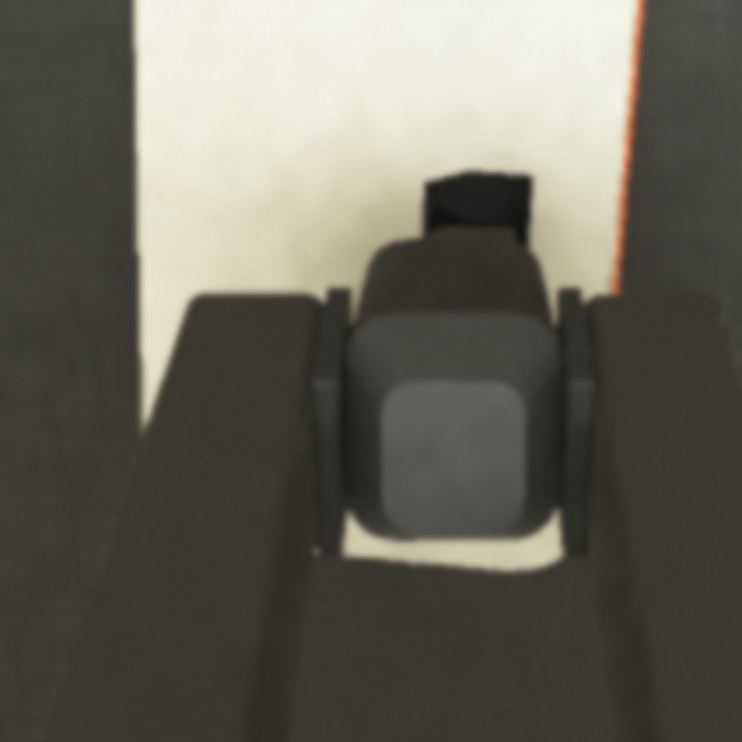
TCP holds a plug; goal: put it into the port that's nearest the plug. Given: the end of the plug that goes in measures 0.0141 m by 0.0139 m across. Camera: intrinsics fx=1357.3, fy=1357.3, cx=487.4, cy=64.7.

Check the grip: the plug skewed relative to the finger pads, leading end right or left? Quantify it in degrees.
0°
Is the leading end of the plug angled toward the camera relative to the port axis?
No
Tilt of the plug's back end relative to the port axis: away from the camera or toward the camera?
Toward
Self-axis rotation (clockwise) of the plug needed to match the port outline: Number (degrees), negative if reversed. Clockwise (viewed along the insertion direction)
+3
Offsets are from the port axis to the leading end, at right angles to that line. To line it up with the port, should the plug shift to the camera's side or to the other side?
the camera's side
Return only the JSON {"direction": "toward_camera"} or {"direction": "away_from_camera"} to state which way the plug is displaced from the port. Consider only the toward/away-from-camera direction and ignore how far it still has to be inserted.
{"direction": "away_from_camera"}
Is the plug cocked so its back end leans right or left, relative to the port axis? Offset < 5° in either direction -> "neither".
neither
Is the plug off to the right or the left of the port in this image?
The left
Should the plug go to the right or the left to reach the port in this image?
The right
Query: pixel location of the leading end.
[454, 285]
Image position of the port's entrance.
[476, 222]
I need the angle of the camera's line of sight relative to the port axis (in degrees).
23°
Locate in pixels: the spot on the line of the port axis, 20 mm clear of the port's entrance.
[462, 288]
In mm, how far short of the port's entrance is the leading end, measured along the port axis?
17 mm
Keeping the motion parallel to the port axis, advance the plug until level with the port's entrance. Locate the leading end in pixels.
[467, 228]
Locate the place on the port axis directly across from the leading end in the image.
[464, 278]
